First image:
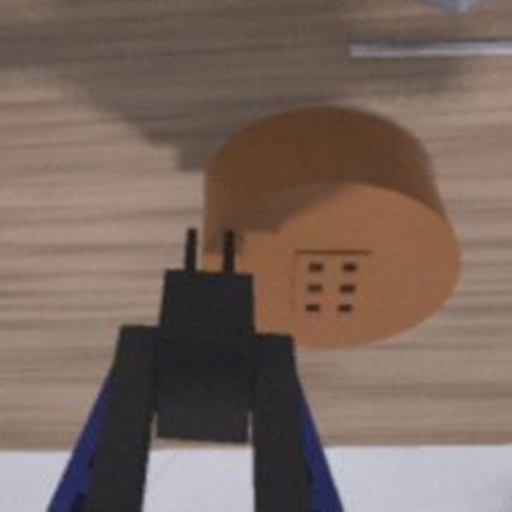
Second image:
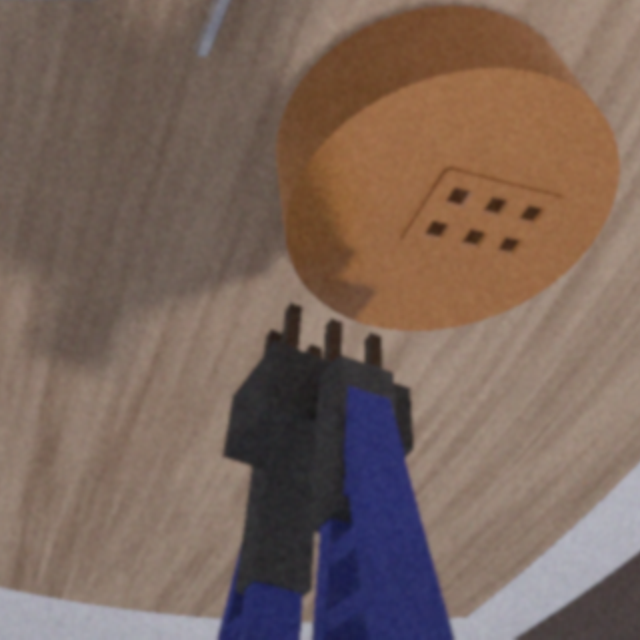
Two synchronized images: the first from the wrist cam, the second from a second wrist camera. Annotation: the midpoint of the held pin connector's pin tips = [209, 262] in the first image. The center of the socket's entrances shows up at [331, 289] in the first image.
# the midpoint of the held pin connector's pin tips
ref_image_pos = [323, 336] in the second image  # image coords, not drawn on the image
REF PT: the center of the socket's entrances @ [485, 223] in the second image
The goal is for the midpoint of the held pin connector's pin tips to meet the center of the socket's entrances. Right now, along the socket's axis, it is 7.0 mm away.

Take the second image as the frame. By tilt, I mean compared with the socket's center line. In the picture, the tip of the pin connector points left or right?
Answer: right
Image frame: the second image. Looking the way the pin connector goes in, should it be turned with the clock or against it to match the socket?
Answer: Against it
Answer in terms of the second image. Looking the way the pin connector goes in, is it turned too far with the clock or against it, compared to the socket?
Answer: With it
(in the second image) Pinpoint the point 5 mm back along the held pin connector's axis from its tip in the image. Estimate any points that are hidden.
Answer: [322, 356]
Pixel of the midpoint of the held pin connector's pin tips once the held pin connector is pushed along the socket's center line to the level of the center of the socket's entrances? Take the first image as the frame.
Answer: [210, 234]
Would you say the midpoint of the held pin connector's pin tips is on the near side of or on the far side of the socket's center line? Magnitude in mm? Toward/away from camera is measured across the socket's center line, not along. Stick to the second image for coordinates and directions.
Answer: Far side, 10.5 mm
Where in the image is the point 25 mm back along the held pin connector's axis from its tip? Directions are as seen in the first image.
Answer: [204, 377]
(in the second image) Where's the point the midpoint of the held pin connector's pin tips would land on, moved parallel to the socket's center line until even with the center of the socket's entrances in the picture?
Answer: [319, 309]
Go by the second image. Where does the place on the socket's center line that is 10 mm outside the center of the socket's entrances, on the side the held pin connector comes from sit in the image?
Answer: [501, 260]
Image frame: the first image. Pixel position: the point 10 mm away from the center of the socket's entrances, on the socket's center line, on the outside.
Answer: [337, 332]
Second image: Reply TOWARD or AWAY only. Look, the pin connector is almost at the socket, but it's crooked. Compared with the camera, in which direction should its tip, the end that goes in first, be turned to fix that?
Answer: TOWARD
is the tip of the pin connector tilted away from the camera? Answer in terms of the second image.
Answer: yes
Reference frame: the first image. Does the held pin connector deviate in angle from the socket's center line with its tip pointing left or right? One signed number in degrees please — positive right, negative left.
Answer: -1
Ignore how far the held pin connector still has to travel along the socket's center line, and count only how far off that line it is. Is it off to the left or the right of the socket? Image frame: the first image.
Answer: left
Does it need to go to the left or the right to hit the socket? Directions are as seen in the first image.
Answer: right
